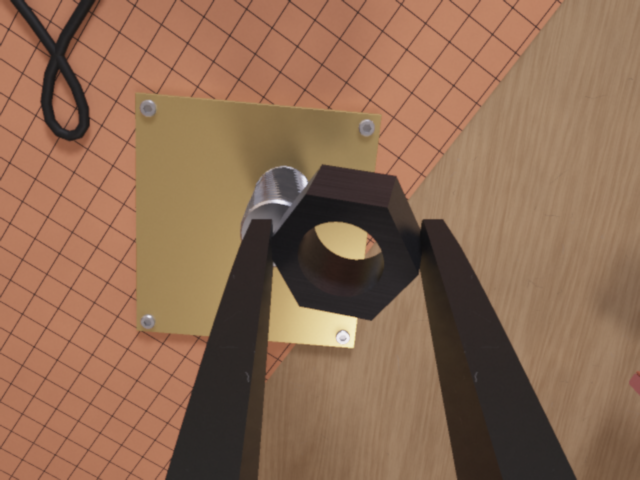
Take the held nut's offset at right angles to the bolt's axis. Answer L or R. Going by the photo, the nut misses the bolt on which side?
R
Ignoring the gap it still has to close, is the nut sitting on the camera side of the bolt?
Yes
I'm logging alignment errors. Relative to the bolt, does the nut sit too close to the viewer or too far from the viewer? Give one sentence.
It sits too close to the viewer.
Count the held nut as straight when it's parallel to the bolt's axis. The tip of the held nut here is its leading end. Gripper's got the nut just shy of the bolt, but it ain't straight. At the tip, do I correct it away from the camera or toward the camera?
Away
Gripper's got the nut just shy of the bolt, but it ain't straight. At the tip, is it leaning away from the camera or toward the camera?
Toward
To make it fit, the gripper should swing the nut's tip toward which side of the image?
Left
